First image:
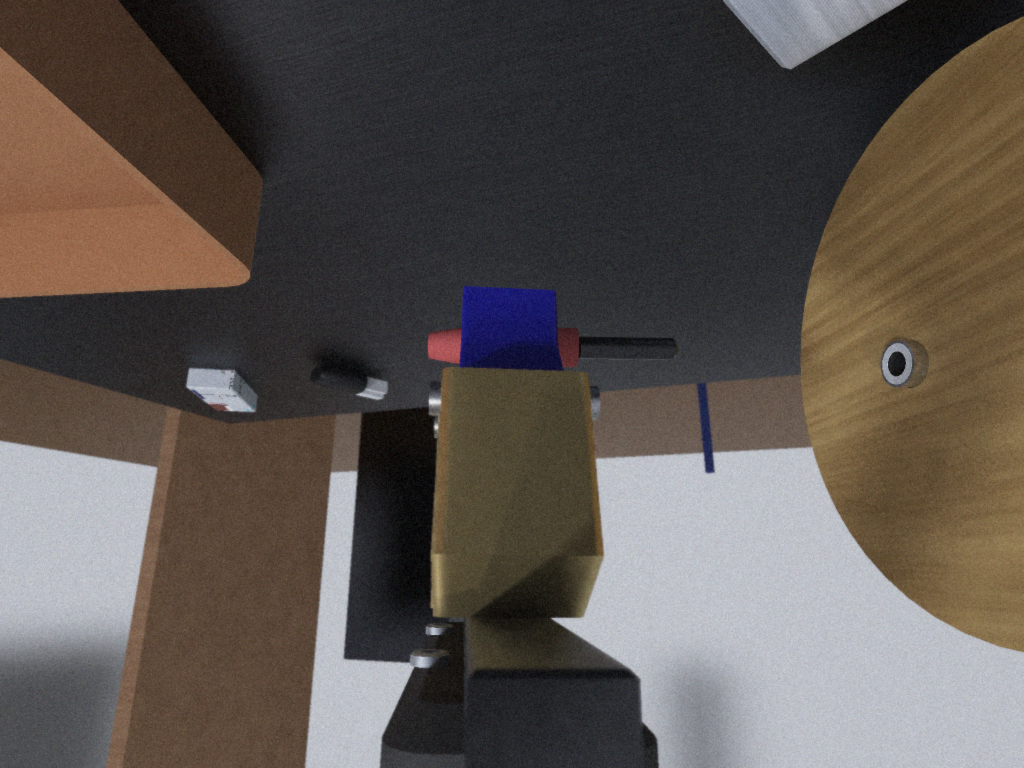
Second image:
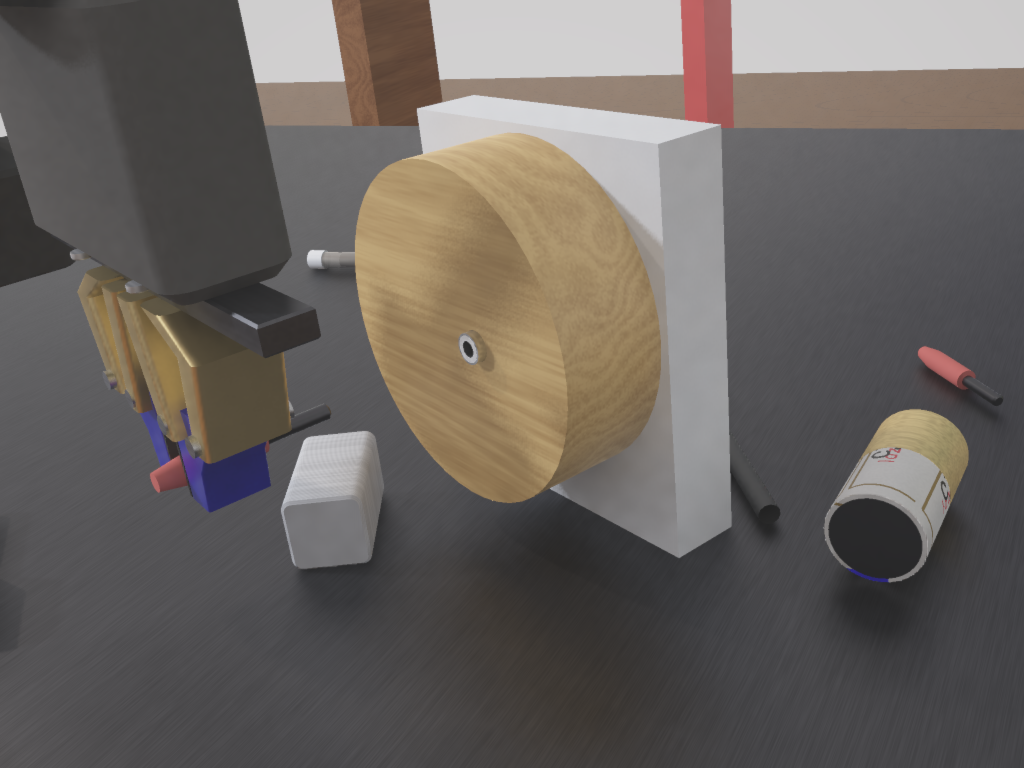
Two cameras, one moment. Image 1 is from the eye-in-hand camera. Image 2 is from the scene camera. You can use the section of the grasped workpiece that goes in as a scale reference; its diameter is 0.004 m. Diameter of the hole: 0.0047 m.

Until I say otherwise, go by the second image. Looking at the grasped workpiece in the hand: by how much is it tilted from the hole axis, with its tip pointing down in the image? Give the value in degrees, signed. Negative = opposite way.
-1
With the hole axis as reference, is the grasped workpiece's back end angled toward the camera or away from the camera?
Toward
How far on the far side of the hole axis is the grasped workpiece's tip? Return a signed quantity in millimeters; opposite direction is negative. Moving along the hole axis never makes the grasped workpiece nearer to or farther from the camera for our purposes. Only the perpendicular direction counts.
+1
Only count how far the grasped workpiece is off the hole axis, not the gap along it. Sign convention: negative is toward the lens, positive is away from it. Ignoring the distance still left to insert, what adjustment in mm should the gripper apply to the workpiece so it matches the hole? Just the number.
-1
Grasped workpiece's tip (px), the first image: (675, 349)
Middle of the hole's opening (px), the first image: (896, 363)
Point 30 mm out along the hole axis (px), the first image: (740, 359)
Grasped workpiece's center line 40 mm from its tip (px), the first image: (452, 345)
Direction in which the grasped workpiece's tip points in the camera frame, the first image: [1.00, 0.01, 0.04]
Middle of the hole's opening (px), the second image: (468, 349)
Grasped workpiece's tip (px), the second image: (328, 410)
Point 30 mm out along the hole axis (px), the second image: (370, 388)
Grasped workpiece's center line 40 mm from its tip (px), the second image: (172, 475)
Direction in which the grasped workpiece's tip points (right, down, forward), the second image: [0.76, -0.34, 0.55]
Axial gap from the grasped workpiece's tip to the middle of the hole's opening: 42 mm
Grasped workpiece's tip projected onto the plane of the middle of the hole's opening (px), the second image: (468, 354)
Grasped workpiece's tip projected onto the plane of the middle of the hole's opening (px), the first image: (896, 355)
